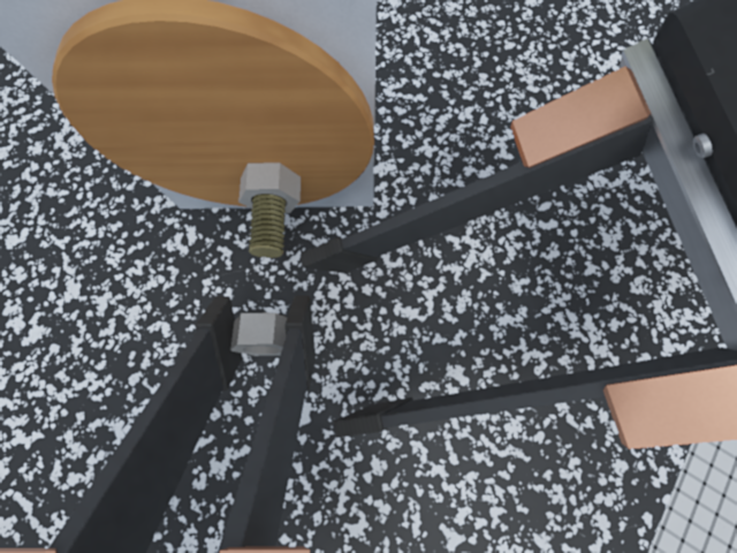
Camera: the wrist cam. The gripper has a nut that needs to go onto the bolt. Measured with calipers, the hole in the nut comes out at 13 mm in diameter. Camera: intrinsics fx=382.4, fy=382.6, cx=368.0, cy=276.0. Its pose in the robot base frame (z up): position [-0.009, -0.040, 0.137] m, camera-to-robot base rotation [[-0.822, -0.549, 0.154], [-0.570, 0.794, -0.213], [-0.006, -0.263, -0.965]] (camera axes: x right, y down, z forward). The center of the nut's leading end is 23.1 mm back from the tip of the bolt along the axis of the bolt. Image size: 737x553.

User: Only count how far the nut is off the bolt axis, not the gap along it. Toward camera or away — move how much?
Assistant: 4.6 mm toward the camera.
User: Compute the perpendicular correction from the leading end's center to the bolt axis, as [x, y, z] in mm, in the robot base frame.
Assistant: [0.0, 0.0, 4.8]
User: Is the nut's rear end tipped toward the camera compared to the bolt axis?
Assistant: yes
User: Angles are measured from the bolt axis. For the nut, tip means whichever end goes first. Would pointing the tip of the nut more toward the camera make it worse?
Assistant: No
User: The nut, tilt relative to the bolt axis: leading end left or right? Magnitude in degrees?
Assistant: right, 2°
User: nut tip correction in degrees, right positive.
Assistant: -2
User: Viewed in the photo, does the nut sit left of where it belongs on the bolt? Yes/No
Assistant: No
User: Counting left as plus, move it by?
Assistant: 1.3 mm
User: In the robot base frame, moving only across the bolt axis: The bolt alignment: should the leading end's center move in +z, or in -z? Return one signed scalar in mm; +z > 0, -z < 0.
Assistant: 4.8
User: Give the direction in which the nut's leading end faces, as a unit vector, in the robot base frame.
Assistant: [0.57, -0.81, -0.12]
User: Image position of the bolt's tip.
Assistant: (266, 253)
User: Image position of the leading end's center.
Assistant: (266, 320)
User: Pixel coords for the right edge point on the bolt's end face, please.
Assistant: (282, 254)
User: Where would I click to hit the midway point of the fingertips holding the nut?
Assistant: (267, 327)
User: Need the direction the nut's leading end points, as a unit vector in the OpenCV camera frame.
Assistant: [-0.01, -0.93, 0.38]
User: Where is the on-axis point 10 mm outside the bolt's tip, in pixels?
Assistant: (264, 280)
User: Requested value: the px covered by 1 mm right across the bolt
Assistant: 3.0
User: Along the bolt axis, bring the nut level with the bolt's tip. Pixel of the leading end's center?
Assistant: (269, 257)
